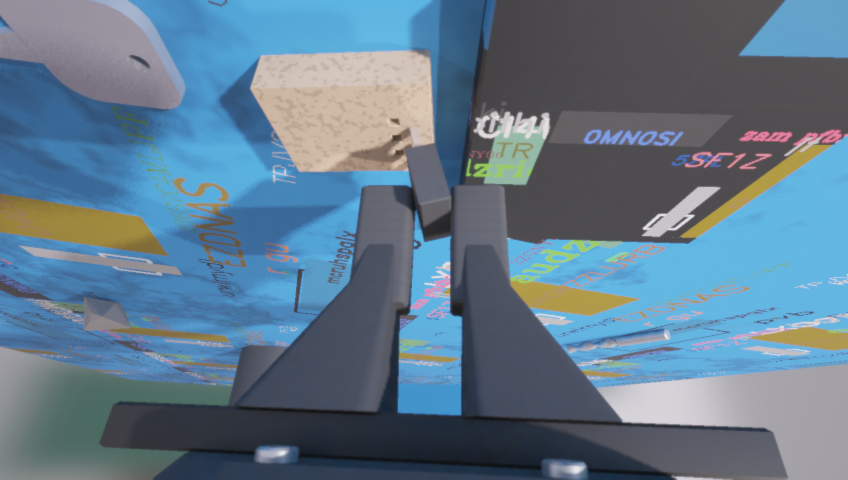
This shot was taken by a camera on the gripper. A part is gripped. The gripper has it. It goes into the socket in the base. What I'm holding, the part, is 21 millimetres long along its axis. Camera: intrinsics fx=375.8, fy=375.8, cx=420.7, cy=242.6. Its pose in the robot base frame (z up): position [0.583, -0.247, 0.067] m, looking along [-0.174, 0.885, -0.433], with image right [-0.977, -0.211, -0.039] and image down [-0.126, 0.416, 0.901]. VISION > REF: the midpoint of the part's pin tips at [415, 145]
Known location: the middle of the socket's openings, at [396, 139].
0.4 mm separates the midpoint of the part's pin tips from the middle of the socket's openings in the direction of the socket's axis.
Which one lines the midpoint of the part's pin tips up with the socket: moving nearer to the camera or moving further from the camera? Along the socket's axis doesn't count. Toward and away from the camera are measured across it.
nearer
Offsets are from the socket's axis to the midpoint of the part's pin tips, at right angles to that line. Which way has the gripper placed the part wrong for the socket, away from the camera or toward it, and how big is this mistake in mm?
Away from the camera, 1.1 mm.
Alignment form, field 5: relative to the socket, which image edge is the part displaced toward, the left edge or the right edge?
Right edge
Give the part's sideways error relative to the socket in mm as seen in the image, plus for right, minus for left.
+4.3 mm
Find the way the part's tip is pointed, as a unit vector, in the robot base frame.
[0.24, 0.07, -0.97]
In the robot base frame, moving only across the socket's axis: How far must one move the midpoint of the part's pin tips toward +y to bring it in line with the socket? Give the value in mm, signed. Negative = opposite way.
-0.5
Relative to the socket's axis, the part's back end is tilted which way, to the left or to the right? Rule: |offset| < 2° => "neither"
right
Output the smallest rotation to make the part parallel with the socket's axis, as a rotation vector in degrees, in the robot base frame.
[-4, 14, 0]
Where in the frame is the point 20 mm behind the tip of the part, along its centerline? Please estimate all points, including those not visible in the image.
[435, 219]
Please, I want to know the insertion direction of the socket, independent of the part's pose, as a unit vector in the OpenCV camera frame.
[0.04, -0.90, 0.43]
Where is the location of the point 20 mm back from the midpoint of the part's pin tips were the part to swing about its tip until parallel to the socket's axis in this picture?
[410, 221]
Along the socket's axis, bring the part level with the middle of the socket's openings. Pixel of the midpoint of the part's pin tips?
[415, 143]
